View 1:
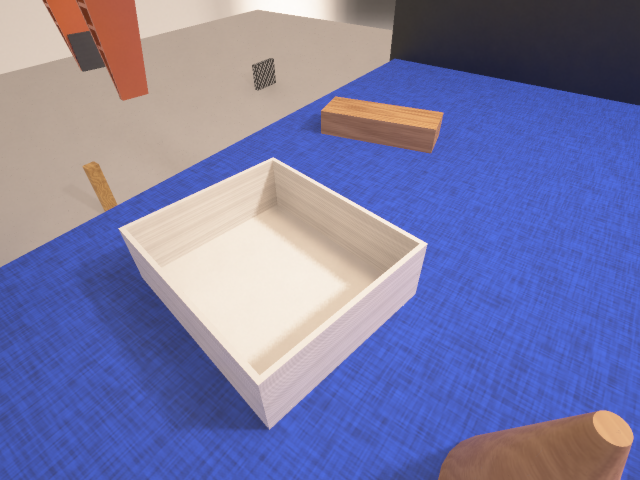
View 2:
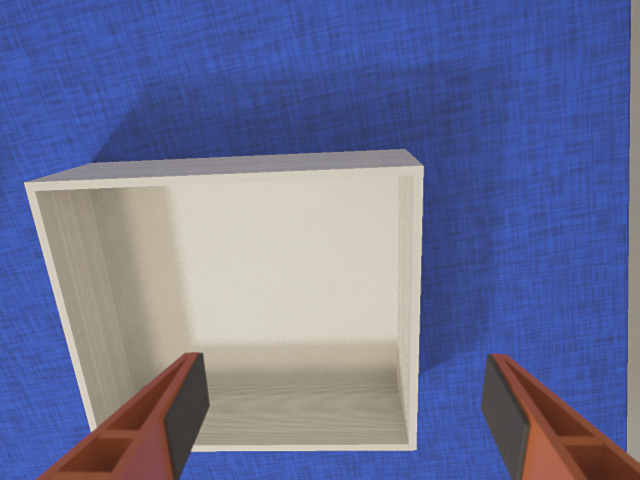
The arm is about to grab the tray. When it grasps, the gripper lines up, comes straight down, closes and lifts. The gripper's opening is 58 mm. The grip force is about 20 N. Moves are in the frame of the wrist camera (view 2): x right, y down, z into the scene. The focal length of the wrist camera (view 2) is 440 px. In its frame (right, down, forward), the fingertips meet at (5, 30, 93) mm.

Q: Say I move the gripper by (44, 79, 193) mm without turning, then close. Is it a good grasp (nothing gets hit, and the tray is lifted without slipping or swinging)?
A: No

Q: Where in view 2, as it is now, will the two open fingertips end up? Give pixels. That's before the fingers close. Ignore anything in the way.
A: (350, 407) and (441, 408)

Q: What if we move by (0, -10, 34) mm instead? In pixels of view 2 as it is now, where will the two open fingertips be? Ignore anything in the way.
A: (236, 308) and (439, 308)

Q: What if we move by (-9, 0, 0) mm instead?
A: (165, 379) and (441, 382)

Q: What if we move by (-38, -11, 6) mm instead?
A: (47, 322) and (300, 322)

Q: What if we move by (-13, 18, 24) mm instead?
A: (181, 418) and (399, 420)

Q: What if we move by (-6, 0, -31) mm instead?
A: (113, 447) and (526, 454)

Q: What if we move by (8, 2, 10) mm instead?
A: (253, 374) and (503, 376)
